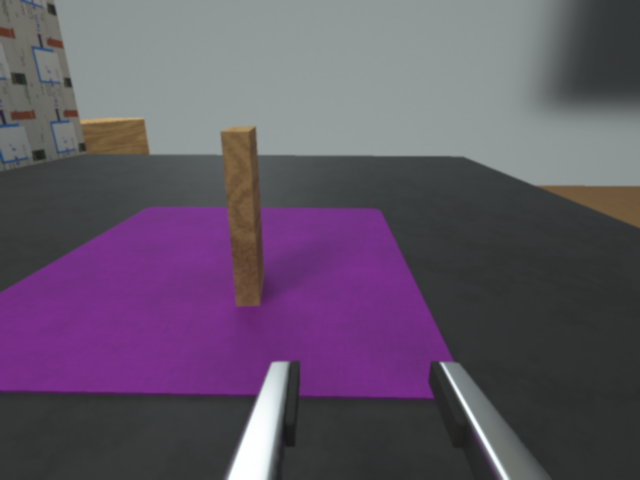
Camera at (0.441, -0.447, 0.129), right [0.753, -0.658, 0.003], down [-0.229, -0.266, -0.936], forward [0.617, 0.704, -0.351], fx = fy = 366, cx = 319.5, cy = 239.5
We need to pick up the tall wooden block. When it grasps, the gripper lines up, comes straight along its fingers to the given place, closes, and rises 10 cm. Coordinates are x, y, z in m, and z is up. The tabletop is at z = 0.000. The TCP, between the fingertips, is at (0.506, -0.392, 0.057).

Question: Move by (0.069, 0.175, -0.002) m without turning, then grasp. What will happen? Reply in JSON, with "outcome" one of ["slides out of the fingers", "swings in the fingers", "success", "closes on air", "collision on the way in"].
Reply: {"outcome": "success"}

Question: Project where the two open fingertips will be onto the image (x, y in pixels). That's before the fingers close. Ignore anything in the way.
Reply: (226, 208) and (276, 209)

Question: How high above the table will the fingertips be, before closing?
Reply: 0.055 m
